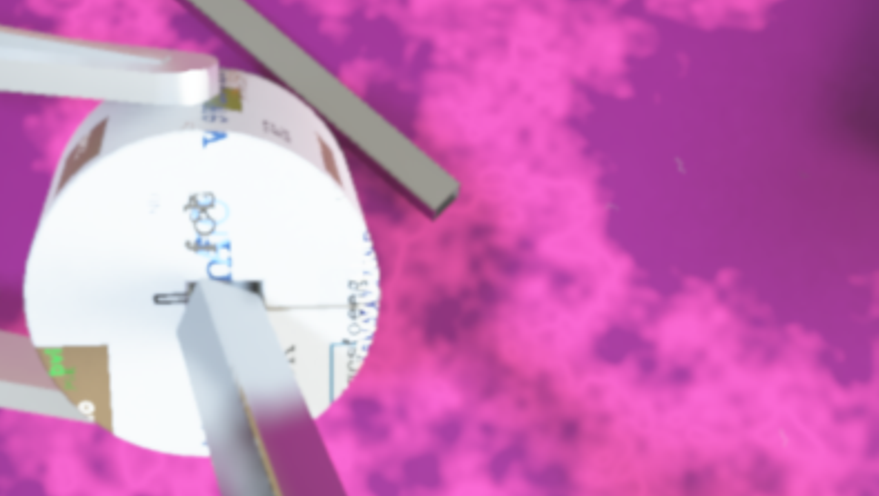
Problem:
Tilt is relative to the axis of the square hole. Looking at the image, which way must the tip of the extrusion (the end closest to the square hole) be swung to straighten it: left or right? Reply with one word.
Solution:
right
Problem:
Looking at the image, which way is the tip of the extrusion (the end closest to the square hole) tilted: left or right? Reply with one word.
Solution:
left
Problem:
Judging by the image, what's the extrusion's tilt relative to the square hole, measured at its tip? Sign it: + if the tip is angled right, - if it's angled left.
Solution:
-8°
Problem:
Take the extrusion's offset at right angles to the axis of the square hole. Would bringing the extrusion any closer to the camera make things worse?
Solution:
Yes
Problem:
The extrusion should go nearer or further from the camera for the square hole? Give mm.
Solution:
Further, 2 mm.
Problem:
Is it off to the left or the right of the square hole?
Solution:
left
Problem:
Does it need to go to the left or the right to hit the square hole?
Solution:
right
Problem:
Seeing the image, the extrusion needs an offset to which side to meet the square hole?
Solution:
The right
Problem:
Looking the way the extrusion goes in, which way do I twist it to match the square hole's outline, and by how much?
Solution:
Counterclockwise, 25°
